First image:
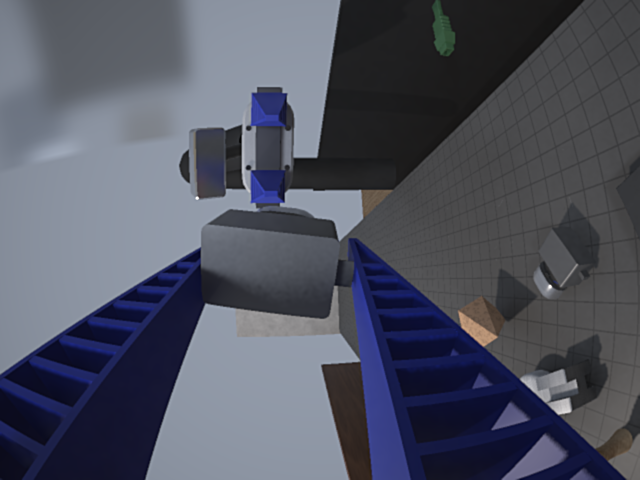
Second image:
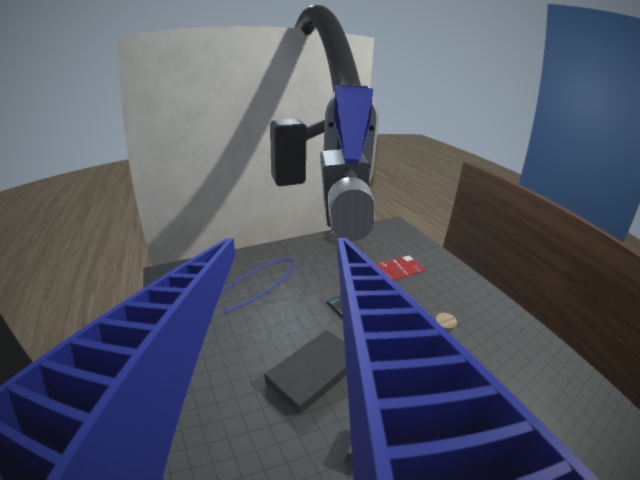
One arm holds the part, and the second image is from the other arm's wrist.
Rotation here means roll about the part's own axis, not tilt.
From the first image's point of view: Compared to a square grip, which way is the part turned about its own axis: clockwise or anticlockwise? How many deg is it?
7° clockwise
